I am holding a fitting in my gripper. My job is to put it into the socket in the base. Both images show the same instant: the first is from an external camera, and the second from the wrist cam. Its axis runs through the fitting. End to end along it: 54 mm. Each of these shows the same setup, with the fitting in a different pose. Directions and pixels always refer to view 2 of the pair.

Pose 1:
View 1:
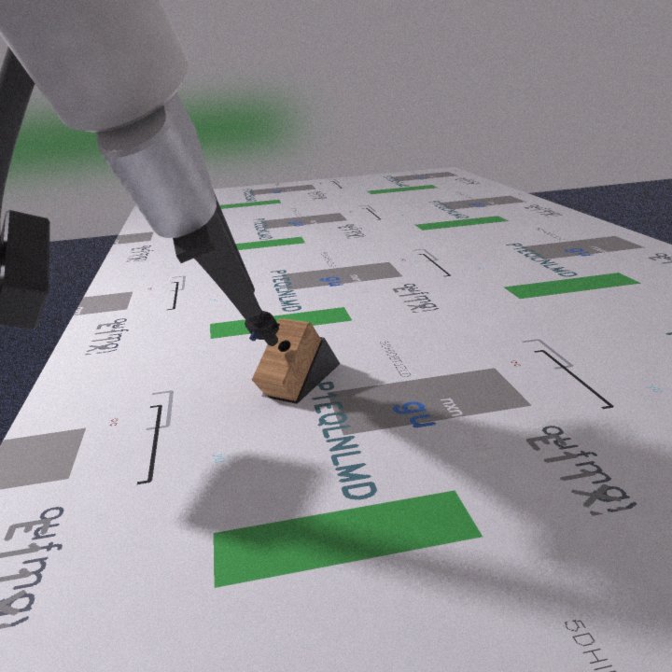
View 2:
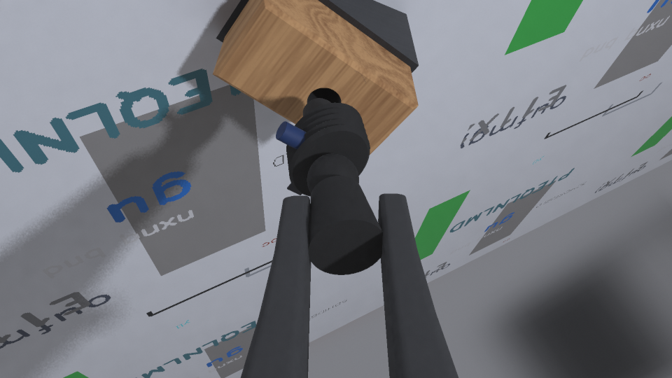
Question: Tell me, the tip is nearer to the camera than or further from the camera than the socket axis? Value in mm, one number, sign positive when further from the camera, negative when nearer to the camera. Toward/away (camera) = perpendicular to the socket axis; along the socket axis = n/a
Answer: -5

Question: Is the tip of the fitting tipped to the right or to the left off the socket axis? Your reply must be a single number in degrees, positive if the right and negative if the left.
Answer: -7

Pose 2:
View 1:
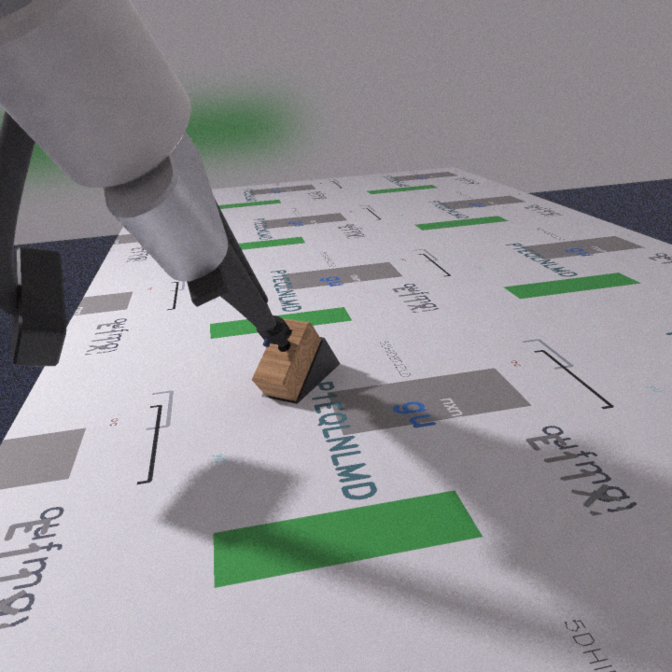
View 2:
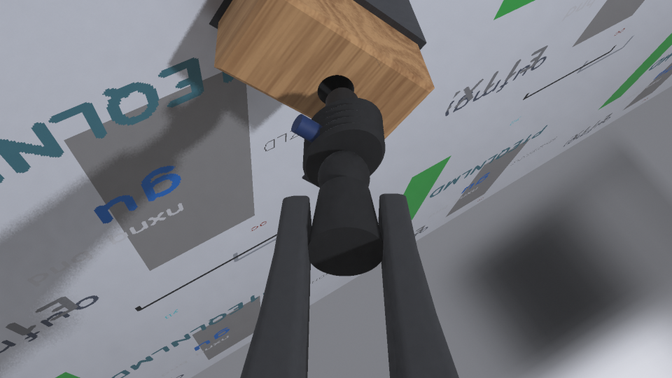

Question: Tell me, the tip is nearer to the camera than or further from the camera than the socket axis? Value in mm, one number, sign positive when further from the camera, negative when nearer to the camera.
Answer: 1

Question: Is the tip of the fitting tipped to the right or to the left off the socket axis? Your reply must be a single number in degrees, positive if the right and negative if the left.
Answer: 5

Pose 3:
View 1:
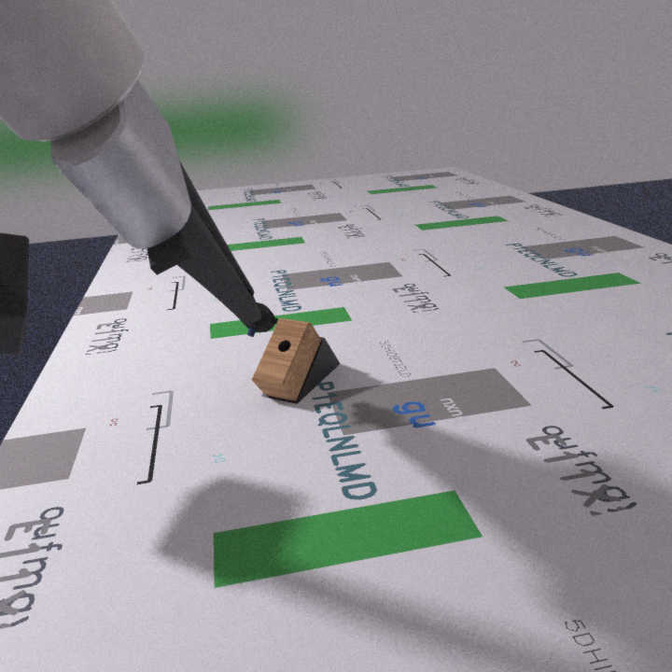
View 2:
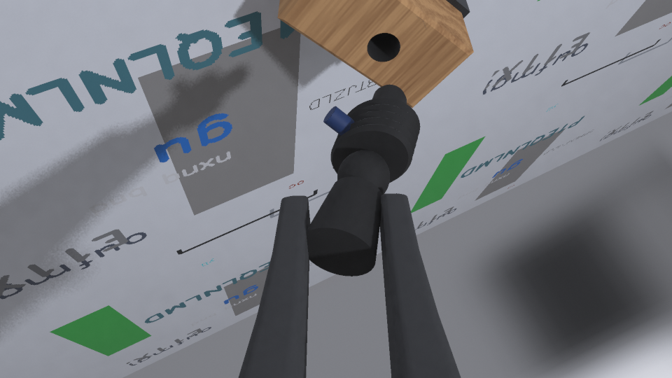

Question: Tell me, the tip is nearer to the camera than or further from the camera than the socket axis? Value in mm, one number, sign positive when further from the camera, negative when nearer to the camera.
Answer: -3

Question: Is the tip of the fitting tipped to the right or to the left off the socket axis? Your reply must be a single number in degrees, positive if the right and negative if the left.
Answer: 16

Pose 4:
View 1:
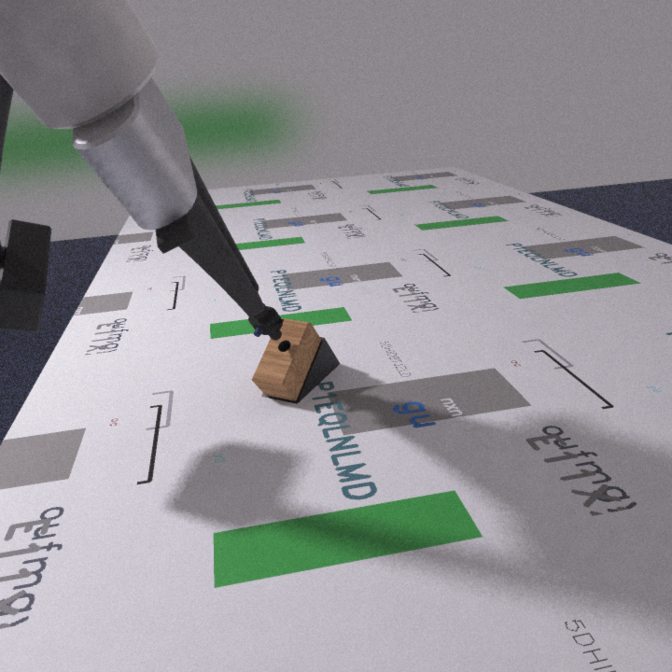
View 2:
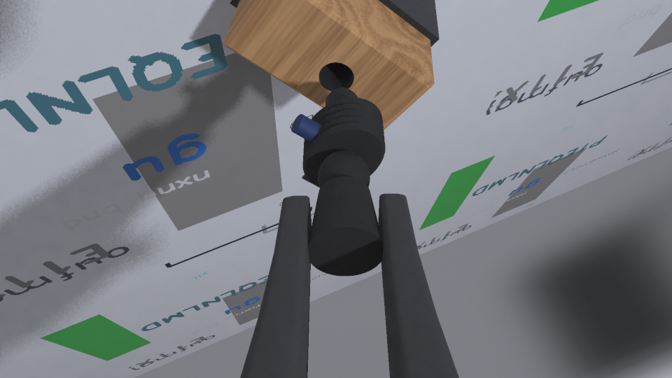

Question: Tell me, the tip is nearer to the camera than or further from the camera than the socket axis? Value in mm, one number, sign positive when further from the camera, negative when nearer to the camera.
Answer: -1

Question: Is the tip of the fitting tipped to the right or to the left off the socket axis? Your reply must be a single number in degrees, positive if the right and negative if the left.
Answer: -4

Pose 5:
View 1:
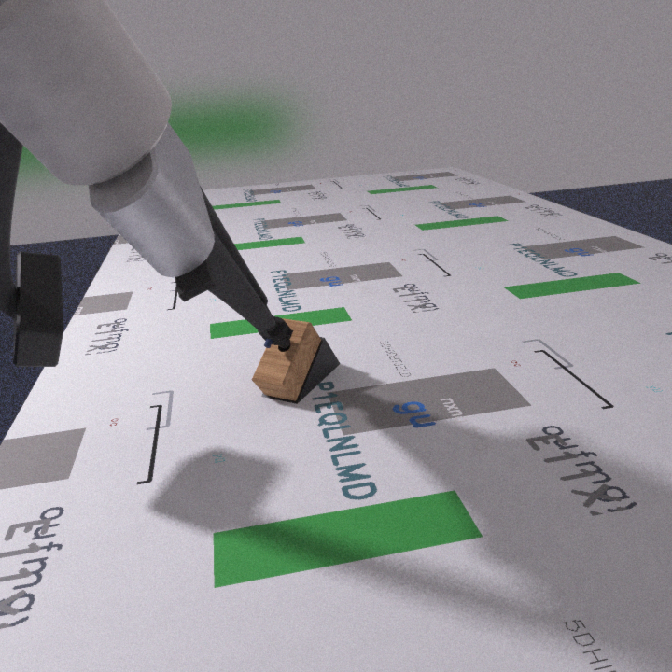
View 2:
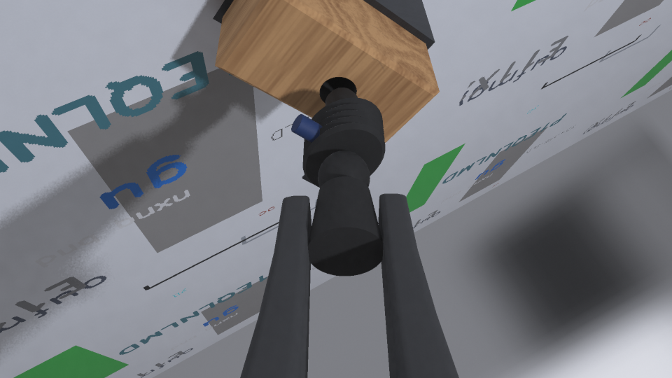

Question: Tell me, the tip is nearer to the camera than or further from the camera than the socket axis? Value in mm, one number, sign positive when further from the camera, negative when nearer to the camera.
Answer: 2

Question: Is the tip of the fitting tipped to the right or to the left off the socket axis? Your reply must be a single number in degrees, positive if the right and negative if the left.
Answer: 3

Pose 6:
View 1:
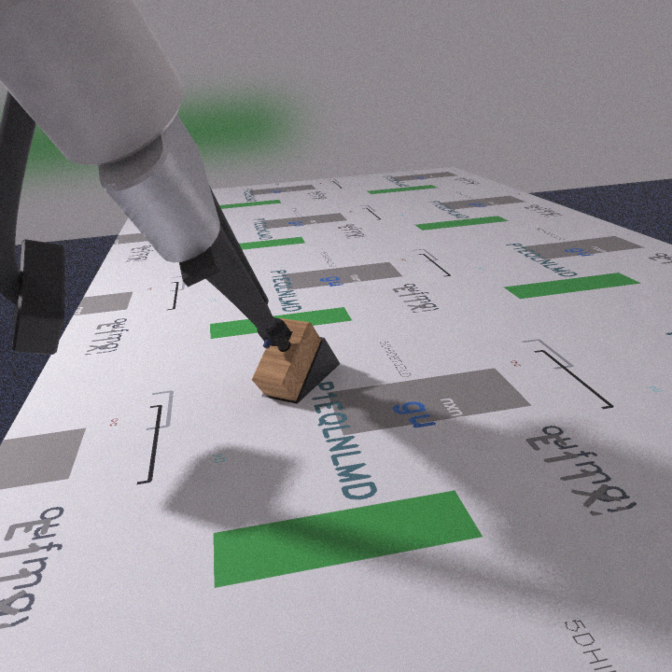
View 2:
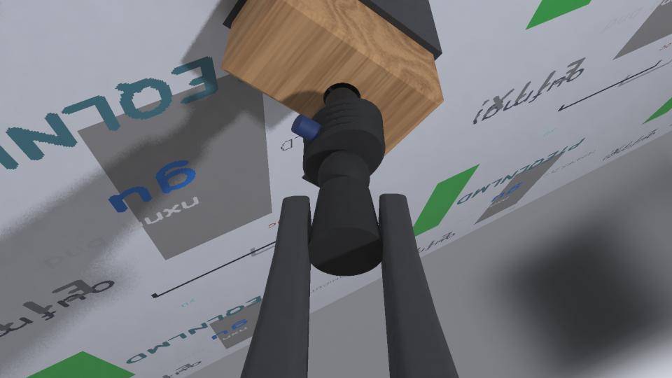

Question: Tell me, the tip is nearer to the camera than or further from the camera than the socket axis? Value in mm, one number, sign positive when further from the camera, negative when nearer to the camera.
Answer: 0

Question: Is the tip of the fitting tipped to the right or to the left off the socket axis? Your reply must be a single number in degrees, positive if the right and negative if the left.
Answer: 0
